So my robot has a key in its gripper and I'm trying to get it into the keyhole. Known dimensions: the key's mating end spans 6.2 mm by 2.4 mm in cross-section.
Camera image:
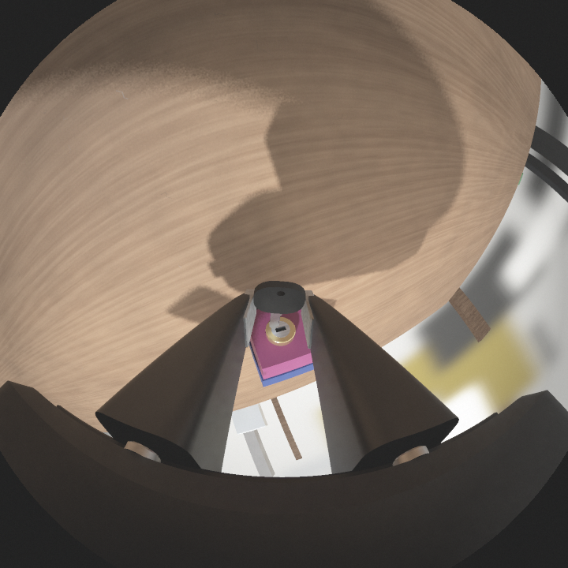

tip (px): (273, 327)
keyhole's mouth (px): (280, 329)
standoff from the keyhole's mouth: 1.2 mm
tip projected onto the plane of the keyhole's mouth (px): (273, 328)
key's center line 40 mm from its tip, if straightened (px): (275, 285)
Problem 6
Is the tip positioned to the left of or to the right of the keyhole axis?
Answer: left
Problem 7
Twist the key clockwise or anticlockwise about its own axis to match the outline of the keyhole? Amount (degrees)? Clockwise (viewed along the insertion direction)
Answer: Hard to tell from this view: probably between 16 degrees anticlockwise and 45 degrees anticlockwise. A closer look or another angle would help.
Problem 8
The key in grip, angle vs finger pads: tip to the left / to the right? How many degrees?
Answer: left, 5 degrees
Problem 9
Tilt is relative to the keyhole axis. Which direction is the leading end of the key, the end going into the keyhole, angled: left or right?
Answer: left
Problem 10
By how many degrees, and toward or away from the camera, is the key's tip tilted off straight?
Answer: 6 degrees, away from the camera.
